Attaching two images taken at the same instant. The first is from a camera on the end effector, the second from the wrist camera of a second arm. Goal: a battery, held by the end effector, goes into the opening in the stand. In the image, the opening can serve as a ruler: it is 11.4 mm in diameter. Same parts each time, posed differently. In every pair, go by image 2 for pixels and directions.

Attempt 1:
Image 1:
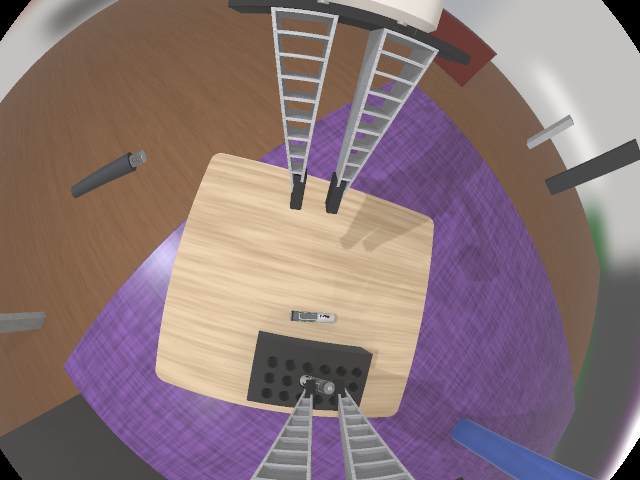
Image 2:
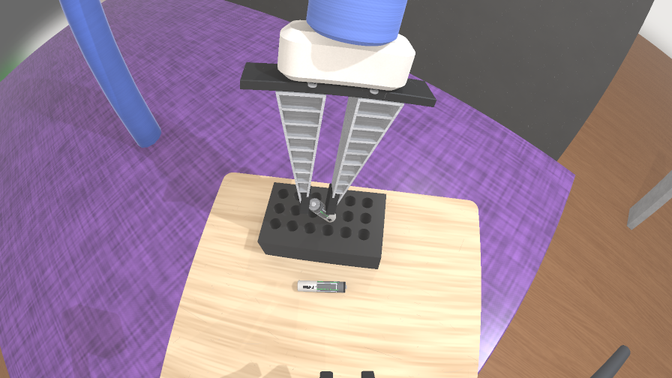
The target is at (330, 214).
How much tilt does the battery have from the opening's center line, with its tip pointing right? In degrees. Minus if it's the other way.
15.8

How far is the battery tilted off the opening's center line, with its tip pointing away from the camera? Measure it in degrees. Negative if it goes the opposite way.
12.5

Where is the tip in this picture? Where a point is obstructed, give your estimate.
(330, 216)

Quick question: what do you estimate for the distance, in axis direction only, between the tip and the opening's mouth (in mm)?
4

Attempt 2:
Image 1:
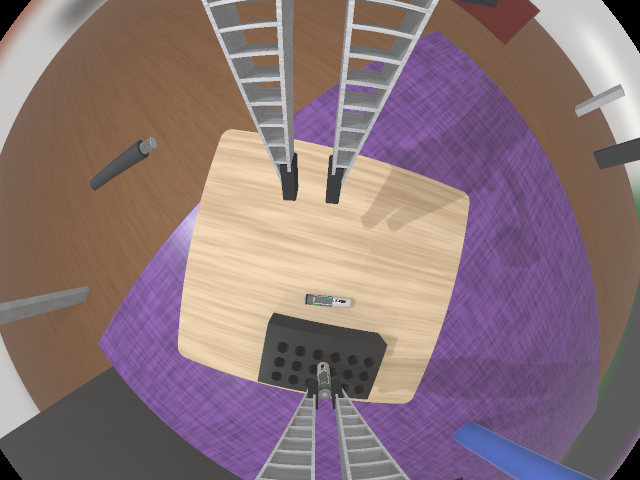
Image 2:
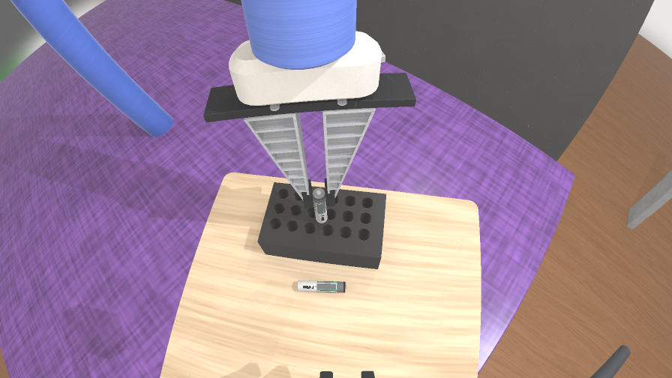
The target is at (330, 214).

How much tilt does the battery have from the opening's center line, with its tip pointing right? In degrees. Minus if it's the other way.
-1.2

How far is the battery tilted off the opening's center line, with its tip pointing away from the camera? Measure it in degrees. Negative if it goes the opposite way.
0.6

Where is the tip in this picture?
(321, 218)

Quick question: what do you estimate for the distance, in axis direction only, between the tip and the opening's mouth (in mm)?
3

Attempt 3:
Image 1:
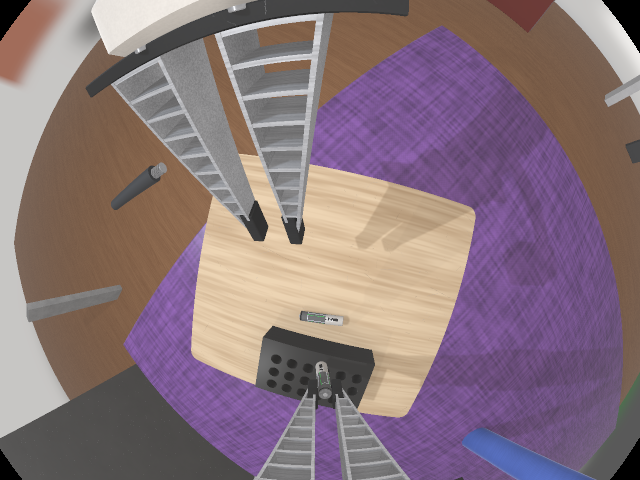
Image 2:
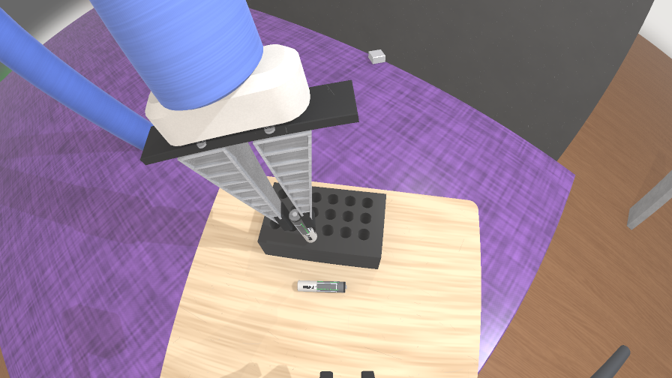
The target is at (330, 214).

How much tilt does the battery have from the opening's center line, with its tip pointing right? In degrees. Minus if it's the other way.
10.0

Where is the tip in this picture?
(311, 237)

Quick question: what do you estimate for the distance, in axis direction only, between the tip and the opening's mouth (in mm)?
11

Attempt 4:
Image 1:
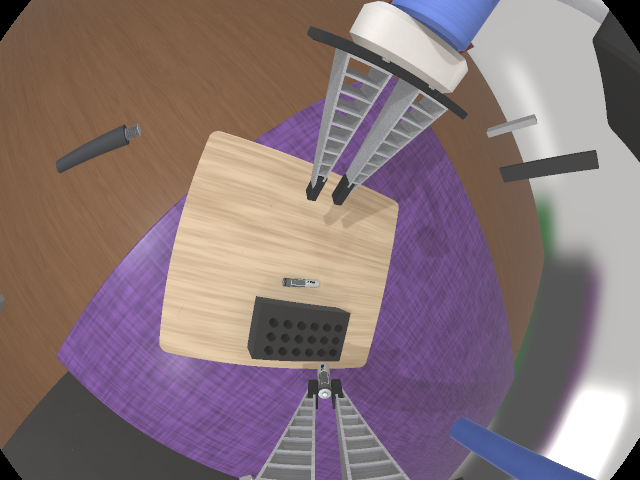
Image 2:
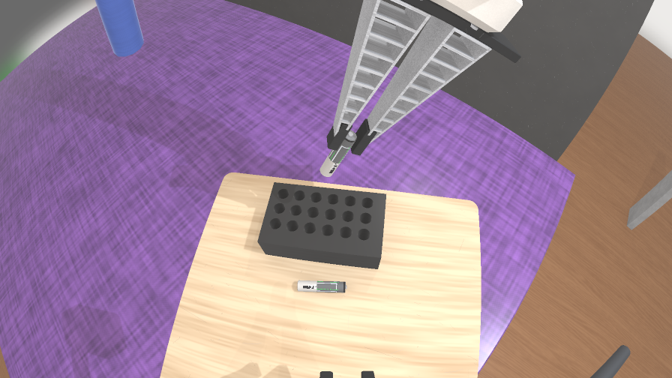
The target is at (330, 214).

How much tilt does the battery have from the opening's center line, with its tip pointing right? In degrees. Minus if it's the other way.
-25.1

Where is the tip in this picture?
(326, 171)

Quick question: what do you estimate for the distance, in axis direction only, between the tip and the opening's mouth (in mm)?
61
